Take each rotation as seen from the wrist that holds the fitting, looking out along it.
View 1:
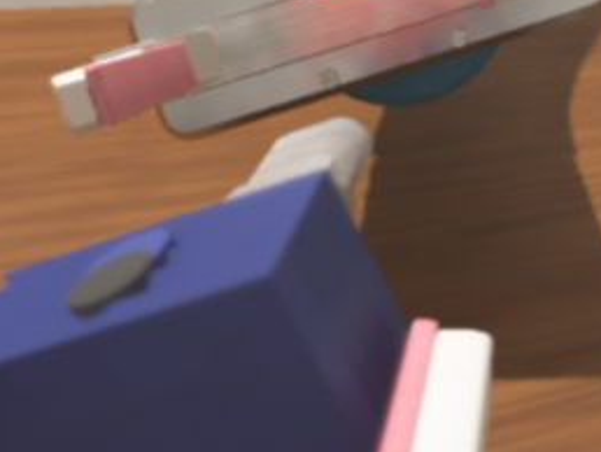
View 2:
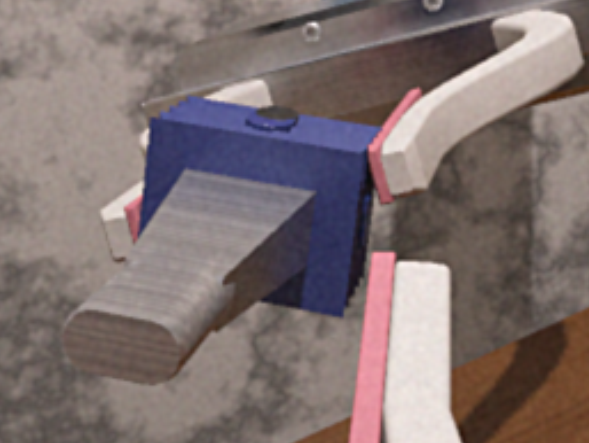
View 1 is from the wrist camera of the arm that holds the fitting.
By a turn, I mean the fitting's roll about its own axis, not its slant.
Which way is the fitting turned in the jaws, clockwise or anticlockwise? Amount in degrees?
Anticlockwise, 23°
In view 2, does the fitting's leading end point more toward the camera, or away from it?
Toward
